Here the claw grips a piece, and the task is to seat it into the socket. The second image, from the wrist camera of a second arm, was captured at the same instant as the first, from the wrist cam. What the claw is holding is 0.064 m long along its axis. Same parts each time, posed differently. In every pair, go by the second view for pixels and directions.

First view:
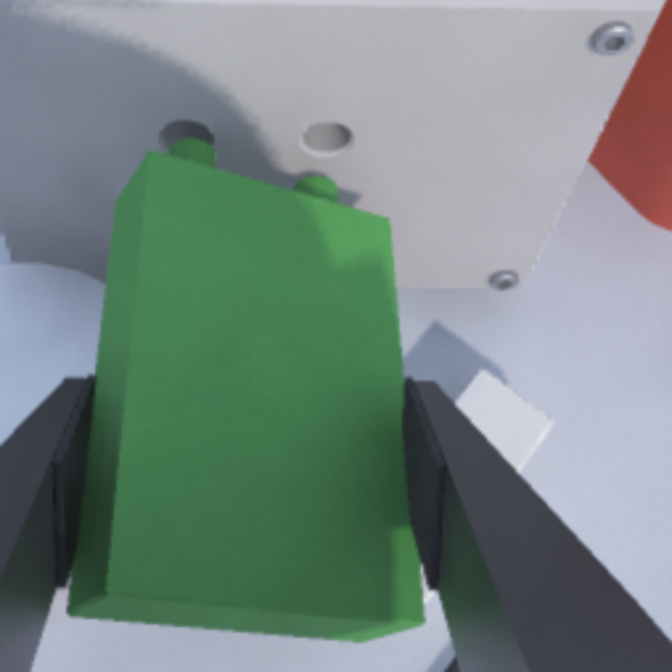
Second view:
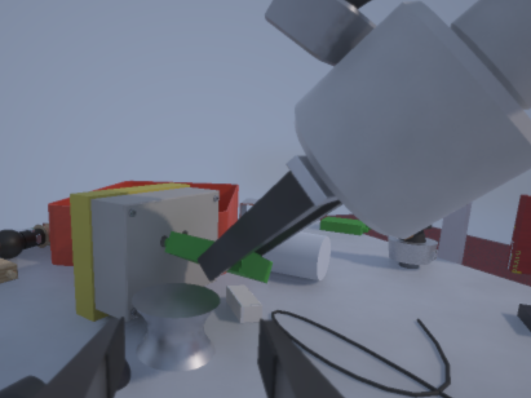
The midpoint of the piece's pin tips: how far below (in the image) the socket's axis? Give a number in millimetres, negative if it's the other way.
4.9
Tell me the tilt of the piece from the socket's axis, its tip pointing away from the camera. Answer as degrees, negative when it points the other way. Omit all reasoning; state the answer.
0
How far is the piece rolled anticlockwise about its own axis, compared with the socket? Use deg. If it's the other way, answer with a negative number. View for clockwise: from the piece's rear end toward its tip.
-25
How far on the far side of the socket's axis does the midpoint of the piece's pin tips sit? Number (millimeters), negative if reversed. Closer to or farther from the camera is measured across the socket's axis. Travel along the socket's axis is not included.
1.6
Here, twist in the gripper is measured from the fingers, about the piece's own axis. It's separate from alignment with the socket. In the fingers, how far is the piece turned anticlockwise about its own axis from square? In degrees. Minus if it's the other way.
-25
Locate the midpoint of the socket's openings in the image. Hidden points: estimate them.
(175, 238)
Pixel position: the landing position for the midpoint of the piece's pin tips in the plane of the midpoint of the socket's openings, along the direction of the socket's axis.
(174, 245)
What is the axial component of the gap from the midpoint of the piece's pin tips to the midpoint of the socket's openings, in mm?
1.6 mm

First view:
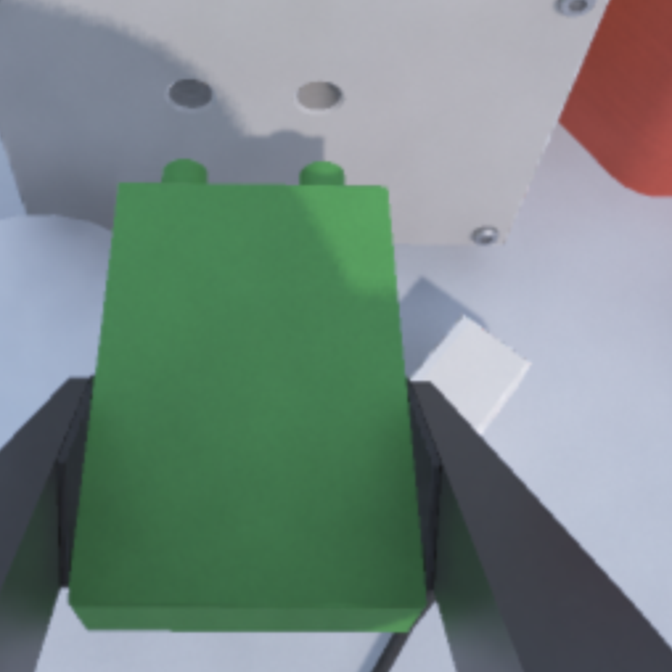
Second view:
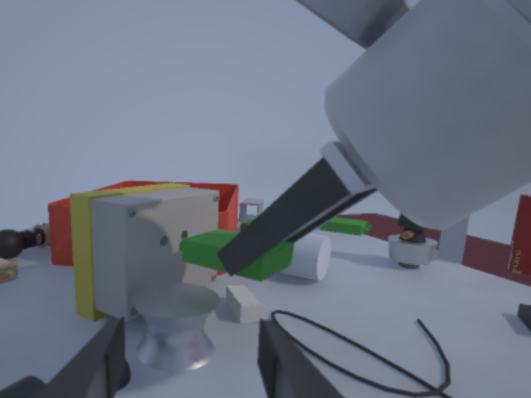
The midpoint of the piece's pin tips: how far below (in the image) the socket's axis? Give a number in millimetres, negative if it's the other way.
0.0
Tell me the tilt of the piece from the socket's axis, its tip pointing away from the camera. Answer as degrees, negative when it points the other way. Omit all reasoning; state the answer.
0
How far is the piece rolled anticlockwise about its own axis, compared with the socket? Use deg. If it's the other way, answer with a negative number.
0
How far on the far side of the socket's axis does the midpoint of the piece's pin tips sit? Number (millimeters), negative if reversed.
0.0
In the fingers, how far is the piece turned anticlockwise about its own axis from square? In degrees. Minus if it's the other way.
0
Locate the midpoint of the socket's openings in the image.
(175, 238)
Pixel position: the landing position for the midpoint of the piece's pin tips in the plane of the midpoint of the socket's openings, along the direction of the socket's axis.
(175, 238)
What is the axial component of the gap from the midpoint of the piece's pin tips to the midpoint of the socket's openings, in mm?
15.3 mm
